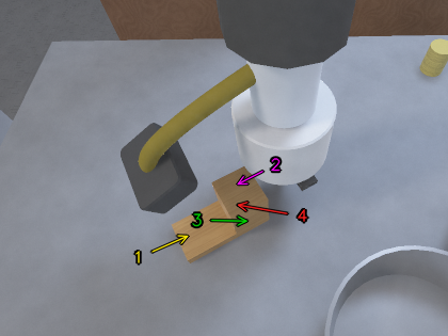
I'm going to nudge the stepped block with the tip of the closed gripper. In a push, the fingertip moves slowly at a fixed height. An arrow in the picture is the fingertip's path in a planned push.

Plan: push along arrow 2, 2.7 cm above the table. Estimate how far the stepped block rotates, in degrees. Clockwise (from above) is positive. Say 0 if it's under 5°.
-9
